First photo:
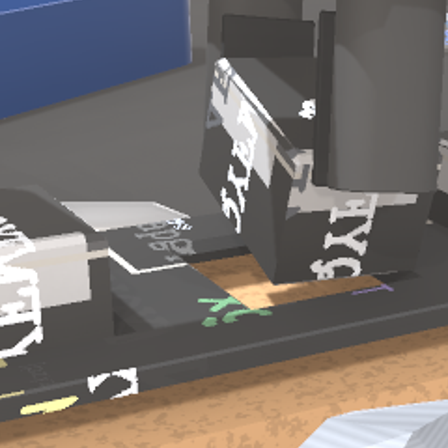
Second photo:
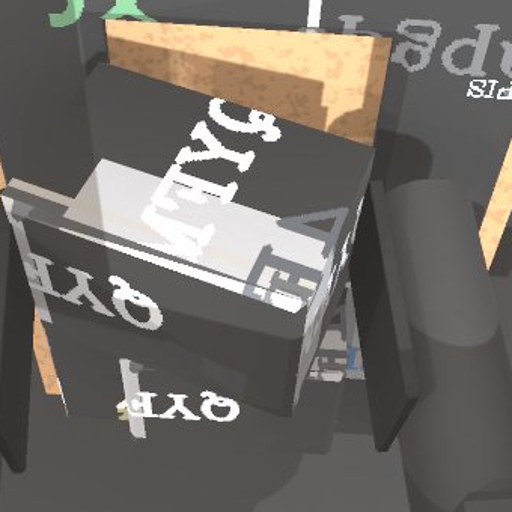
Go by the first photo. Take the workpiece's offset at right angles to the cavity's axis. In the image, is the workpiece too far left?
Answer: No

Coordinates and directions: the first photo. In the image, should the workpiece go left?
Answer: Yes

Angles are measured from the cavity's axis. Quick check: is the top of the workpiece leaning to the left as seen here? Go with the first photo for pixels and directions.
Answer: No.

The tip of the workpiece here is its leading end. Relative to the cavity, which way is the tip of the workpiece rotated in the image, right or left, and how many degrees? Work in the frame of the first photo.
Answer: Left, 11 degrees

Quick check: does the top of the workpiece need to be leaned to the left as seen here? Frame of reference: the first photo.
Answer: Yes.

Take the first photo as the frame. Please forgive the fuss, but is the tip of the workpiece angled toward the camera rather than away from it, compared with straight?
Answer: No

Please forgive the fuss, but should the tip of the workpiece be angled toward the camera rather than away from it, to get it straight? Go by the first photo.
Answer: Yes
